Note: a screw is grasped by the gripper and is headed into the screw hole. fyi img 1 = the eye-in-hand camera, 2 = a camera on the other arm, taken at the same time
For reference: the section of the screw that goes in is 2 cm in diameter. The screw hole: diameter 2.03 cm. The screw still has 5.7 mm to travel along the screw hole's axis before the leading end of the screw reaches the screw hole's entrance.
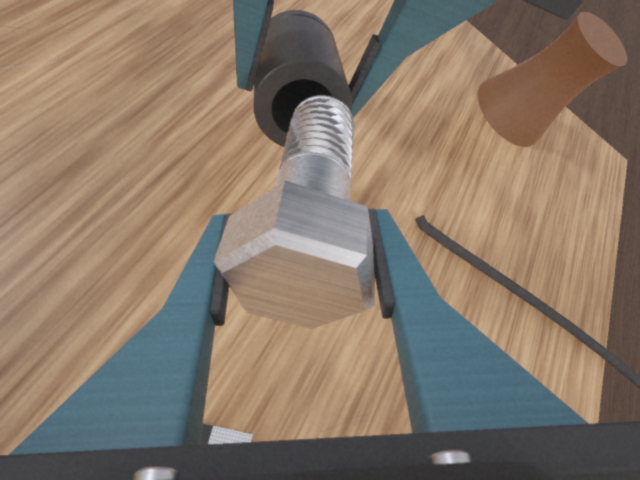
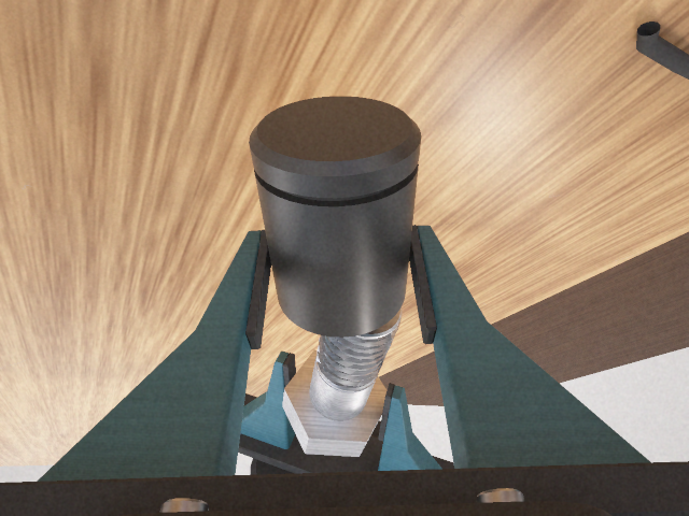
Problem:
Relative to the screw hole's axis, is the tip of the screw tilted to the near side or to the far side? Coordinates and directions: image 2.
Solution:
near side
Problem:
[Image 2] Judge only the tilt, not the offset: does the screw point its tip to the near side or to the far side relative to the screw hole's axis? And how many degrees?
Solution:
near side, 4°
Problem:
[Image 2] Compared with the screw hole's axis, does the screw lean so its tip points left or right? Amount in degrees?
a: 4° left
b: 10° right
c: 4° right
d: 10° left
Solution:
b
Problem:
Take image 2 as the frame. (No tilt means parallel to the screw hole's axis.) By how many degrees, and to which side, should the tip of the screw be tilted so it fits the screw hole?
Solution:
10° to the left
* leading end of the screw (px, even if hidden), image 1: (323, 123)
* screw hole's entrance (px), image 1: (303, 109)
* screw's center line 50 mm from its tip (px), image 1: (303, 245)
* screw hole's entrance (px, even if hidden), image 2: (341, 287)
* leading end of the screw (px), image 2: (365, 304)
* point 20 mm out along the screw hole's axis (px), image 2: (343, 338)
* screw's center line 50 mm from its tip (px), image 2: (337, 395)
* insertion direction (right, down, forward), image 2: [-0.02, -0.76, -0.65]
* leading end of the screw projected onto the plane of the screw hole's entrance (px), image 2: (365, 288)
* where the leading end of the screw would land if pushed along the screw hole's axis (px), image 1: (321, 113)
